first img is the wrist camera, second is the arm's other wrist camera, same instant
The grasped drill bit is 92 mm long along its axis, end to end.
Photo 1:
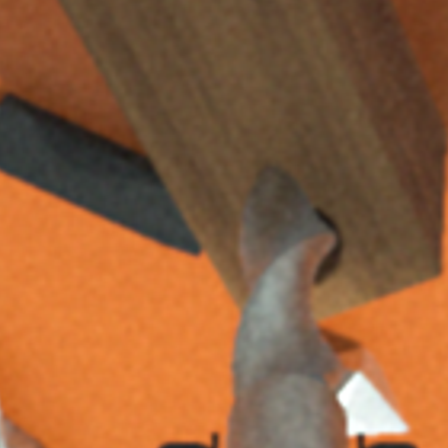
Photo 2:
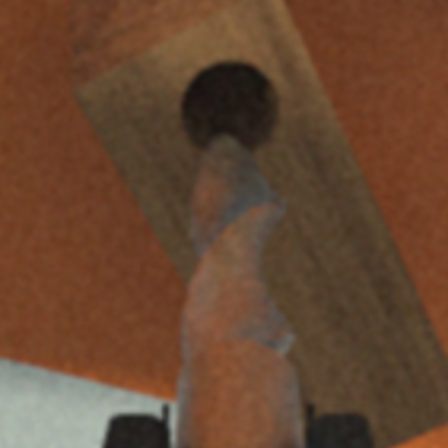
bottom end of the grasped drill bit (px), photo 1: (288, 203)
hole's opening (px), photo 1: (295, 246)
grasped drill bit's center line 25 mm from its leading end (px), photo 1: (288, 296)
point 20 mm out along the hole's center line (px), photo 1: (278, 326)
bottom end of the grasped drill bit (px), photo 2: (238, 172)
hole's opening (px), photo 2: (230, 111)
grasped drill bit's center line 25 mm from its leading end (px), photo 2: (238, 263)
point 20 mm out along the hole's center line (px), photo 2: (248, 169)
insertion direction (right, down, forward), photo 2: [-0.11, -0.59, 0.80]
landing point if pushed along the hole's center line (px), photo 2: (236, 166)
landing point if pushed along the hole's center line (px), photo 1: (289, 196)
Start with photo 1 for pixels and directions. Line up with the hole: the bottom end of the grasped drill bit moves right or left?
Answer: right
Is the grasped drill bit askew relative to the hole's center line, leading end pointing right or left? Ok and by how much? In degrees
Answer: 6 deg left
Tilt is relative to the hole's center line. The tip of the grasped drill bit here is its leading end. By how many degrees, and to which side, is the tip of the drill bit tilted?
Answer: 6° to the left
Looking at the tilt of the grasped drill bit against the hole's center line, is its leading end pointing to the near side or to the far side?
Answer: far side
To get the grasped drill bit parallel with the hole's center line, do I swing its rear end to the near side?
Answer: no
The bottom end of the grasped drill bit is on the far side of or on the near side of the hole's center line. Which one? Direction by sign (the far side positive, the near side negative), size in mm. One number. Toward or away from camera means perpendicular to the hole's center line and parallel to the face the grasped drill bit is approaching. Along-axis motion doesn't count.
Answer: -7.2
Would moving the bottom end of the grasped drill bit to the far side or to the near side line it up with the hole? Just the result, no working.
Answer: far side
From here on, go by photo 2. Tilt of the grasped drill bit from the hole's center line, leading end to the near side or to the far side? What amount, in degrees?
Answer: 1 deg to the near side
